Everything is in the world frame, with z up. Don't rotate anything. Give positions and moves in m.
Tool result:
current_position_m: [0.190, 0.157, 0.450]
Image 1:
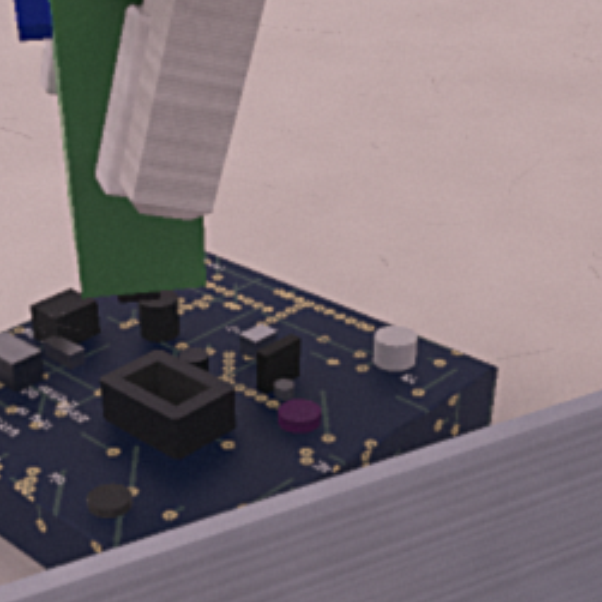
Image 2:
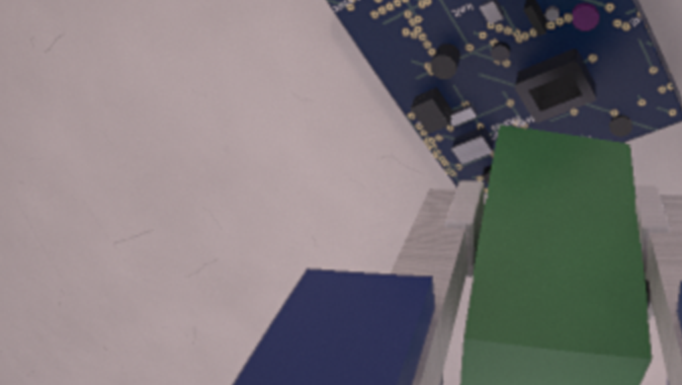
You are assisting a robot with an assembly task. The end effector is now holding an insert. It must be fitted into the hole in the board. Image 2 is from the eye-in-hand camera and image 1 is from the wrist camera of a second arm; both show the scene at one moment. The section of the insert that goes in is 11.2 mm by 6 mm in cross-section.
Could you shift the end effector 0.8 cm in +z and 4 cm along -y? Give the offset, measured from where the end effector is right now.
[0.000, -0.040, 0.008]
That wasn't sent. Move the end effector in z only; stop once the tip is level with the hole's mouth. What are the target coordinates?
[0.190, 0.157, 0.432]
